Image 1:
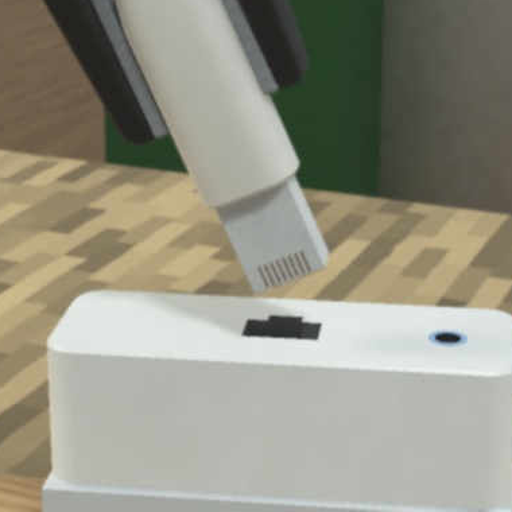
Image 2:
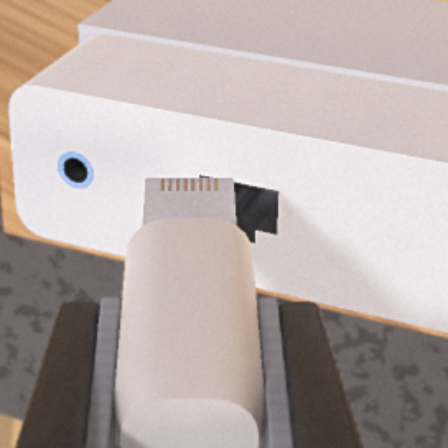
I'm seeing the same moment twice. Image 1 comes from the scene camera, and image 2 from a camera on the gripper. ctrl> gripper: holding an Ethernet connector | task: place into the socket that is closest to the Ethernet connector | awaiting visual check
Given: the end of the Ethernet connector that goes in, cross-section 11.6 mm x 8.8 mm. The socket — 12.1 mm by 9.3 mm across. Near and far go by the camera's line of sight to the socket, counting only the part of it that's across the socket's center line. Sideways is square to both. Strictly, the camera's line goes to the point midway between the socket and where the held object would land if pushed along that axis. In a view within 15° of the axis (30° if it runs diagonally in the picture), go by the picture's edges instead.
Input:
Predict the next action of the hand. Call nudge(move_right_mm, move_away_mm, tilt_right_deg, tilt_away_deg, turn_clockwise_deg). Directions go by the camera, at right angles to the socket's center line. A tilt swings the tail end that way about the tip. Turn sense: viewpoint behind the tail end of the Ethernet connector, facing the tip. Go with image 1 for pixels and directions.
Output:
nudge(-1.6, 6.7, 24, -2, 0)
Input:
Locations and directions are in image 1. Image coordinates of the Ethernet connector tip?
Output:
(292, 274)
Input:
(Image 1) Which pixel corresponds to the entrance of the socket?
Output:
(282, 329)
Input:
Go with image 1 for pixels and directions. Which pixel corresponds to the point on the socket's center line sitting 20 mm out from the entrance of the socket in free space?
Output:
(283, 210)
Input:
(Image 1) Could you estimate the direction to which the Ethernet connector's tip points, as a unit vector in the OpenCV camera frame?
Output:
[0.40, 0.89, 0.24]
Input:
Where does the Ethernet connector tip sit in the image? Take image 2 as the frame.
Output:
(189, 199)
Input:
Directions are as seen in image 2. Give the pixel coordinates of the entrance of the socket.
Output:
(238, 204)
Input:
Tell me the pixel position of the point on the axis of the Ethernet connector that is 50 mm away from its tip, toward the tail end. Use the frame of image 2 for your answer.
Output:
(189, 440)
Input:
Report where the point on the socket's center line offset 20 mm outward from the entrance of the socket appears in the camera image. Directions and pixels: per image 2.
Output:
(180, 273)
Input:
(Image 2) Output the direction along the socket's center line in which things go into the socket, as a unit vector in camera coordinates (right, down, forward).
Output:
[0.41, -0.43, 0.80]
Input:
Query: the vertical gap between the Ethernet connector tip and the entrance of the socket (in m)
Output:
0.0119 m
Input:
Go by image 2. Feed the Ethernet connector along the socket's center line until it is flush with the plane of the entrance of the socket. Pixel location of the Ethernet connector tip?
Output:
(223, 161)
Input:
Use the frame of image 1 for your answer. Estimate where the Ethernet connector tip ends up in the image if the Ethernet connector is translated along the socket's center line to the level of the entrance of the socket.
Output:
(291, 346)
